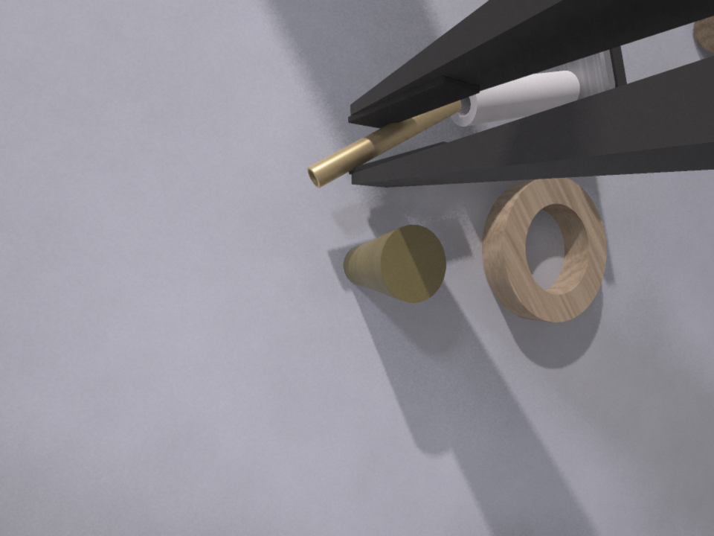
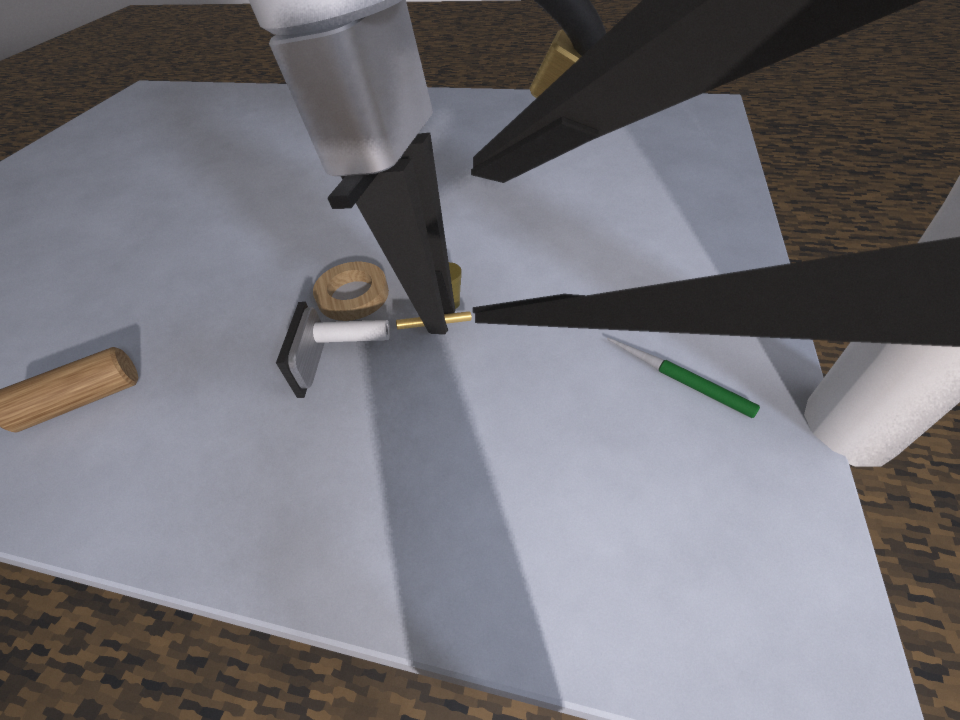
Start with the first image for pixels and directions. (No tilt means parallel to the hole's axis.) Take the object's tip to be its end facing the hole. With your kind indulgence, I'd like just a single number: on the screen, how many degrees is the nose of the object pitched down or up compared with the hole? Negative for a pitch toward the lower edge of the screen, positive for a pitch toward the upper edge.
+17°

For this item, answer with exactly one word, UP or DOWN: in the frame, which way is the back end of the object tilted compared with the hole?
DOWN

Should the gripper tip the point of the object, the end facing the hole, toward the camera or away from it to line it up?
Away from it

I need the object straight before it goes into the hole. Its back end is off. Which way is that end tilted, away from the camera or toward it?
Away from the camera.

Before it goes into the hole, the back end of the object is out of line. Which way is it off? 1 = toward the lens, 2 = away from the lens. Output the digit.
2

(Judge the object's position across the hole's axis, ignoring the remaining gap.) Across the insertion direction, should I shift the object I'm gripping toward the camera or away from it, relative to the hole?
I should shift it away from the camera.

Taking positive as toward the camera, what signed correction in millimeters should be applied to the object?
-4.6 mm

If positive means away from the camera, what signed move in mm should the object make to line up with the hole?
+4.6 mm

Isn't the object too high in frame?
Yes

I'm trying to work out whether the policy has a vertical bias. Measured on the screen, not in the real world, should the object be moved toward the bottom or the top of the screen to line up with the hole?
Bottom
